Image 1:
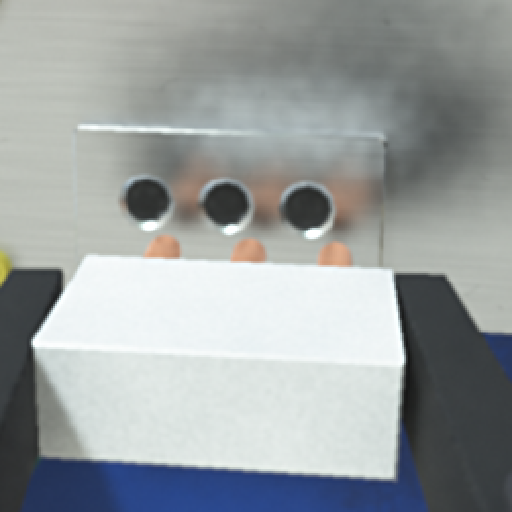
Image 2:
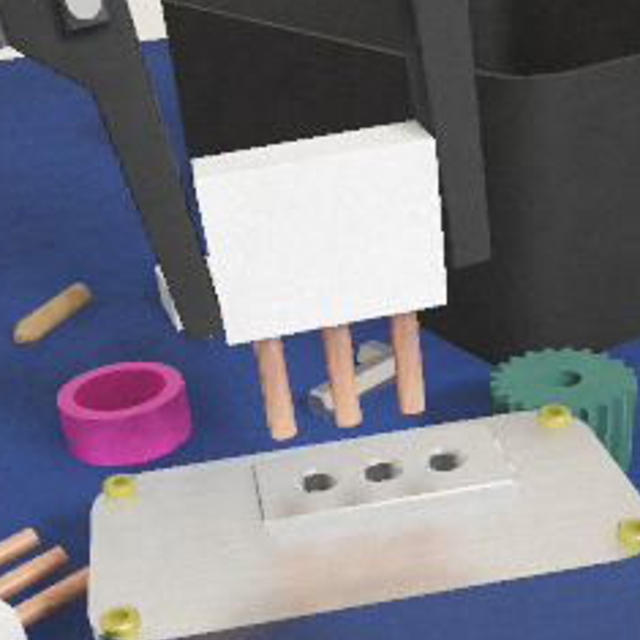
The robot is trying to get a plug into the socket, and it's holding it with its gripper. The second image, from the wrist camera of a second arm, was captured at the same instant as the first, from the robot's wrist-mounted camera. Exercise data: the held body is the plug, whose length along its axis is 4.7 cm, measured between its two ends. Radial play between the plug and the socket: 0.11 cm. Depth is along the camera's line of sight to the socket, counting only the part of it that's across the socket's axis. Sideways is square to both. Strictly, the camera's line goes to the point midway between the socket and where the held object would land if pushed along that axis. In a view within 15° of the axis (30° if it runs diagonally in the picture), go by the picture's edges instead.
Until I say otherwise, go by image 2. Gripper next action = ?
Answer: Swing the plug's back end 2° right, pivoting on its tip. Move the plug 5.2 mm right and 3.8 mm to the near side. Then slide it straight in.
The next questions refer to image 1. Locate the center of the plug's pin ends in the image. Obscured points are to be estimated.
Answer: [249, 254]
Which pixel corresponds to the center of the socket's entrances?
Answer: [225, 206]
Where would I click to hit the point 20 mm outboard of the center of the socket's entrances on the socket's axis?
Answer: [205, 248]
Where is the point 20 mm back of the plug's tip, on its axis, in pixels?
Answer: [237, 308]
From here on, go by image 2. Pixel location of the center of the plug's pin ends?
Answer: [348, 420]
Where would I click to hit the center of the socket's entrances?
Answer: [381, 469]
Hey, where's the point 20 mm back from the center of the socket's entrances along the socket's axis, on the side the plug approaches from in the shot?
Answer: [373, 369]
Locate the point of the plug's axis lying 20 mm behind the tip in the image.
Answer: [333, 316]
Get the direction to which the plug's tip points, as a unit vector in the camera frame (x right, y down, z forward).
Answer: [0.12, 0.79, 0.60]
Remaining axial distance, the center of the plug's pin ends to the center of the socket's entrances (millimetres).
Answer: 8.7 mm
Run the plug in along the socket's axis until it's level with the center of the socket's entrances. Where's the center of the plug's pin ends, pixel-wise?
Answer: [352, 461]
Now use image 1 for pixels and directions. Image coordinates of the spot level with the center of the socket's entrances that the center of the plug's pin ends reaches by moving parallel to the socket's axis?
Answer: [256, 236]
